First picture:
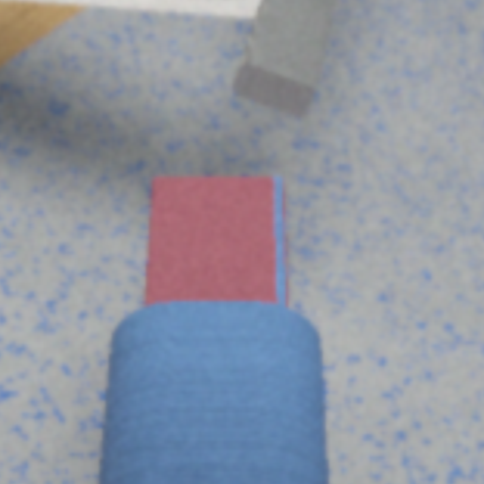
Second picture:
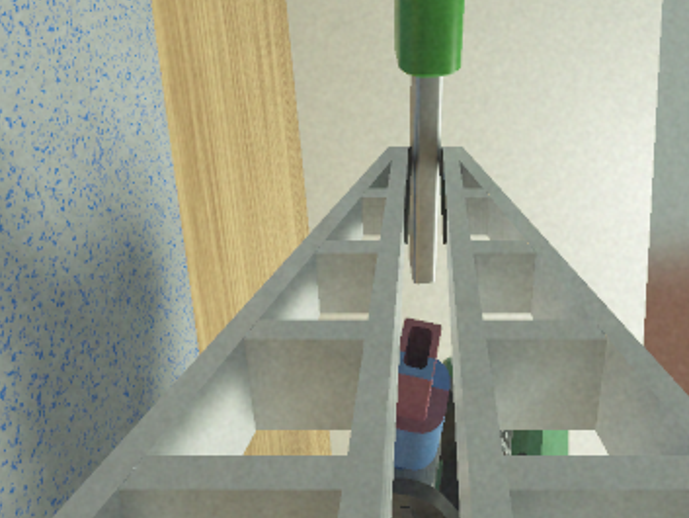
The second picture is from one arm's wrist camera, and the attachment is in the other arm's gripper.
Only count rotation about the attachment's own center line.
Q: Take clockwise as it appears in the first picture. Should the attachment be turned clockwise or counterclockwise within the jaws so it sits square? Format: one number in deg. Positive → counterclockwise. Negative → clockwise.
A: 0
